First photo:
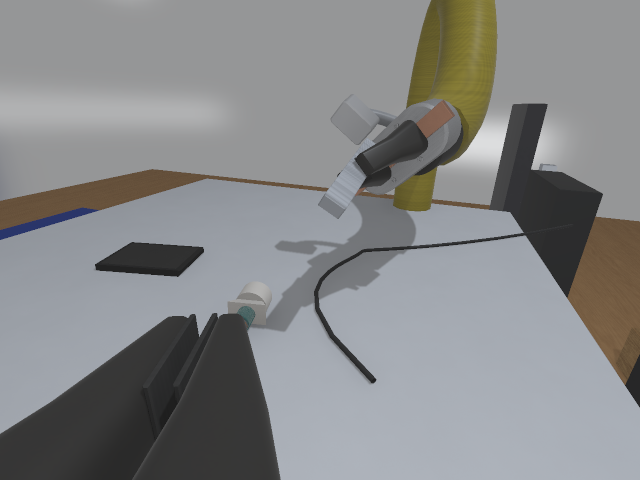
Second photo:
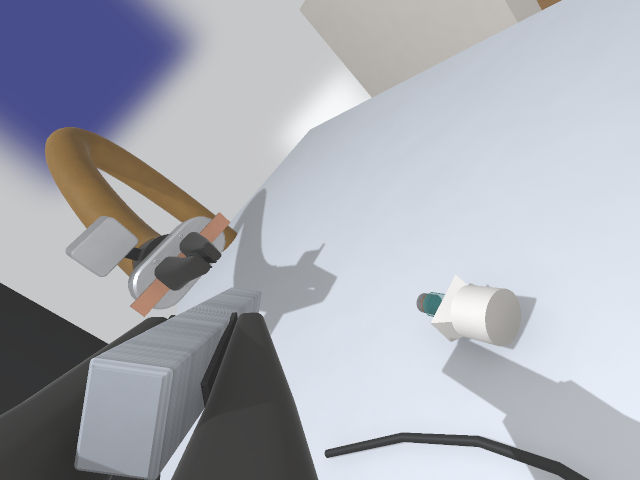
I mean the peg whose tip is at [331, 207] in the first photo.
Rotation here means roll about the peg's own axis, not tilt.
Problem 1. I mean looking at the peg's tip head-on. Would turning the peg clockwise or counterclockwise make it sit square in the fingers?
Clockwise
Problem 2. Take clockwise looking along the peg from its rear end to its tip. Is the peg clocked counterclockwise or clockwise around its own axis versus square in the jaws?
Clockwise
